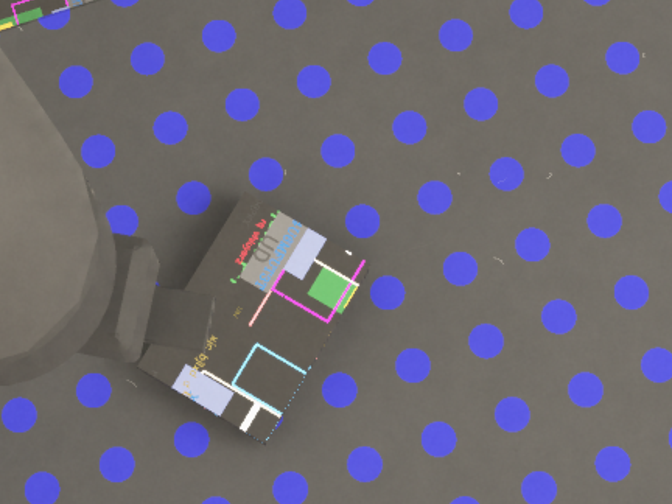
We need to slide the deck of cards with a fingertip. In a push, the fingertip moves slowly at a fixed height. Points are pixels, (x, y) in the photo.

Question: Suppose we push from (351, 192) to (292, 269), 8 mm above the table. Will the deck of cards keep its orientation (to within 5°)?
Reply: Yes.
